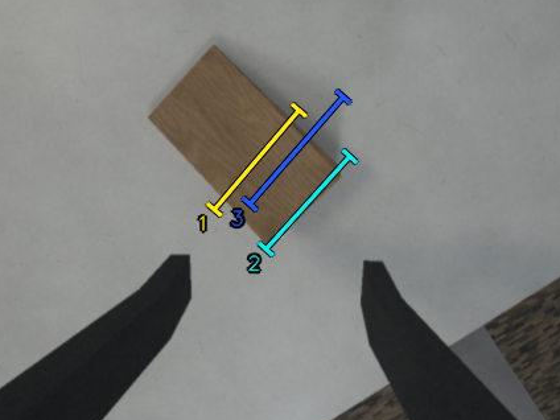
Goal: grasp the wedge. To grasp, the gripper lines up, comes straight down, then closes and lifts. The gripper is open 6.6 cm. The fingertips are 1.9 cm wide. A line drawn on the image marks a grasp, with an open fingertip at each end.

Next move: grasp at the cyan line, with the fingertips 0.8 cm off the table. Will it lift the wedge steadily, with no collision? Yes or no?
Yes
